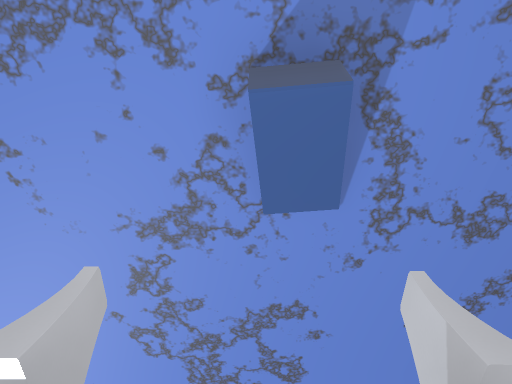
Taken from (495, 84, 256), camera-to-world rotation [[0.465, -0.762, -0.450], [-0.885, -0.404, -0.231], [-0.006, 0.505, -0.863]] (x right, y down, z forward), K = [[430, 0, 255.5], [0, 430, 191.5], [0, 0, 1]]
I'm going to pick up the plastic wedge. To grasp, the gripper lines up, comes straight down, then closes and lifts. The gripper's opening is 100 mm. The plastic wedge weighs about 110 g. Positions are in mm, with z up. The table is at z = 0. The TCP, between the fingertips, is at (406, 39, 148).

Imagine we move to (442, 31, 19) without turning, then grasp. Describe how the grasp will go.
It's held firmly, and lifts cleanly.

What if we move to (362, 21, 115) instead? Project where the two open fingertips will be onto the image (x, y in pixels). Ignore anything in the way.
(134, 312) and (354, 315)

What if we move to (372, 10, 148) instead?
(150, 369) and (410, 373)

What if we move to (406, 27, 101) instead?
(165, 220) and (395, 223)

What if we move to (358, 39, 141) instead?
(72, 353) and (323, 356)

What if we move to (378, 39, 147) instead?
(80, 335) and (355, 339)

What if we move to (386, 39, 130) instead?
(102, 286) and (359, 290)

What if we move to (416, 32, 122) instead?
(150, 225) and (414, 229)

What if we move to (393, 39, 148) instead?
(92, 310) and (381, 314)
